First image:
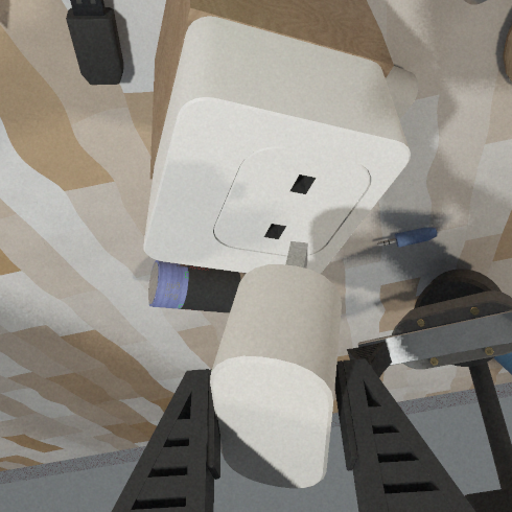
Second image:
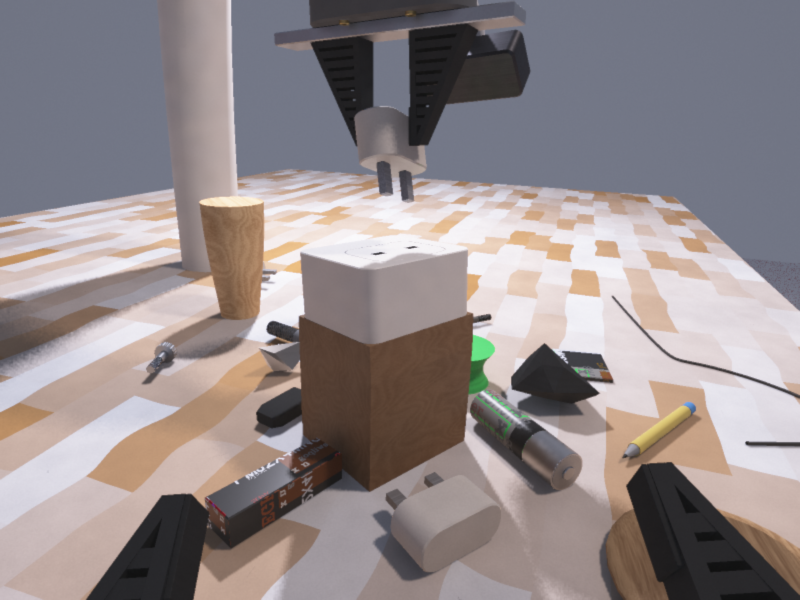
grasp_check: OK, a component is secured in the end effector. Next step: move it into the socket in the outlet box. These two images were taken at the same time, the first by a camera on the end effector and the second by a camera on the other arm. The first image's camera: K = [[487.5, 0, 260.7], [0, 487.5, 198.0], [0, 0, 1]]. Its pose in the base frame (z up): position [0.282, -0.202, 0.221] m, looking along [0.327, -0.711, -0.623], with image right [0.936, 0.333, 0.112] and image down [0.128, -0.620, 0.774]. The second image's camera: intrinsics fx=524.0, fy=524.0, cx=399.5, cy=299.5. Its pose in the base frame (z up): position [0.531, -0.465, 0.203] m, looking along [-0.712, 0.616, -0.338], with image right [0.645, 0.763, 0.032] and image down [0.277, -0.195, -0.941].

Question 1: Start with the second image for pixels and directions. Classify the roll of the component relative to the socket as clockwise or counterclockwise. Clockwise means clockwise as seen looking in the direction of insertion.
Counterclockwise

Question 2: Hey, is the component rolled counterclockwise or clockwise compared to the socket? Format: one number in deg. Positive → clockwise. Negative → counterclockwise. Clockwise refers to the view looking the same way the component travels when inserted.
-21

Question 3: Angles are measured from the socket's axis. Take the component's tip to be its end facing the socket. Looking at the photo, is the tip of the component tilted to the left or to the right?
To the right.

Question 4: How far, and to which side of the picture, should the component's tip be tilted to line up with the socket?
5° to the left

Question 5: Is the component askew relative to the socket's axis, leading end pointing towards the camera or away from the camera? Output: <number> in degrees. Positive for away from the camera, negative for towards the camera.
-18

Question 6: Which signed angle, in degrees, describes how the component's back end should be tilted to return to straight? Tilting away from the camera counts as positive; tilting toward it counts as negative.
-18°

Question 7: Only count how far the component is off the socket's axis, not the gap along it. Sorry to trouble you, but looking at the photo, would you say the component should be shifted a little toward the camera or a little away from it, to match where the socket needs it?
toward

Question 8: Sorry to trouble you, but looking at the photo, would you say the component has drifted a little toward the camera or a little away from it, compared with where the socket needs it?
away
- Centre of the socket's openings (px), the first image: [288, 209]
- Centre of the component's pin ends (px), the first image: [298, 283]
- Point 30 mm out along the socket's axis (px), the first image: [297, 304]
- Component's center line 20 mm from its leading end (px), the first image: [286, 350]
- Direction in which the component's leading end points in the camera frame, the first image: [0.19, -0.59, 0.79]
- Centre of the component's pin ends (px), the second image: [397, 198]
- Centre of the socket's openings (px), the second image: [395, 250]
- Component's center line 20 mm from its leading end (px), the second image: [393, 158]
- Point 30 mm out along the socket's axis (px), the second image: [394, 189]
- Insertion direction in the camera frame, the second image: [0.02, 0.96, 0.29]
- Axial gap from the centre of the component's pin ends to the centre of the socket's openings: 25.4 mm
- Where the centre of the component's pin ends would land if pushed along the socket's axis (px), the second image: [398, 249]
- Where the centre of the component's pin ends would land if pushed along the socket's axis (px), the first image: [290, 204]
